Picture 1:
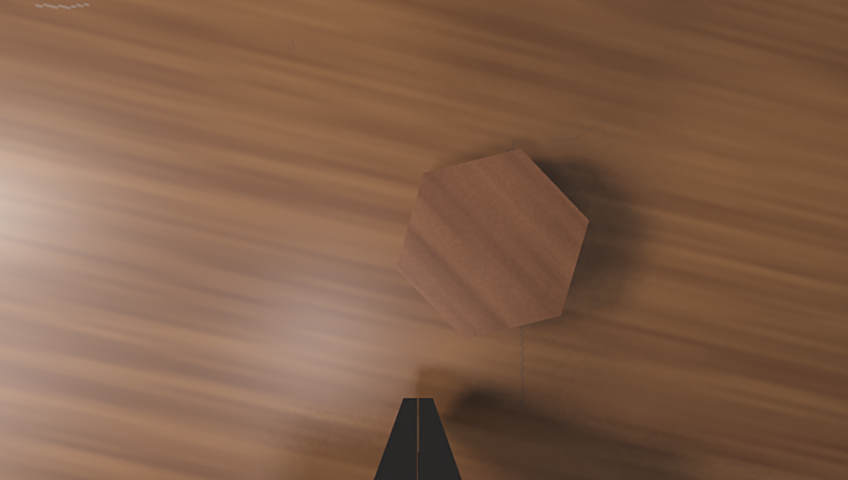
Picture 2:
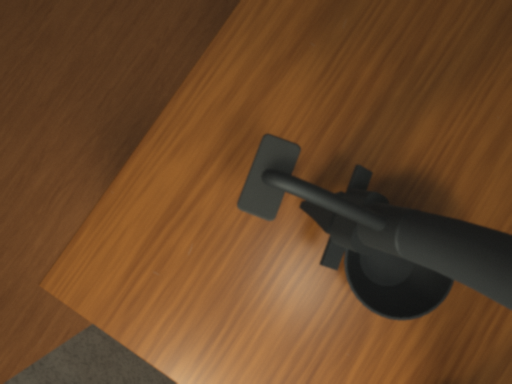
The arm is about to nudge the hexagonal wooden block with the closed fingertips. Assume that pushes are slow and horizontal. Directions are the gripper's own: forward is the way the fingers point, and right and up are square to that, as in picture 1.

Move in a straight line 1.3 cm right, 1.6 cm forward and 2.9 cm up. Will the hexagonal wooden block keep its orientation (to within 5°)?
Yes

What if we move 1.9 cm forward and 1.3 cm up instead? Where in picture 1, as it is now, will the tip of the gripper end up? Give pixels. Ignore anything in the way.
(418, 333)
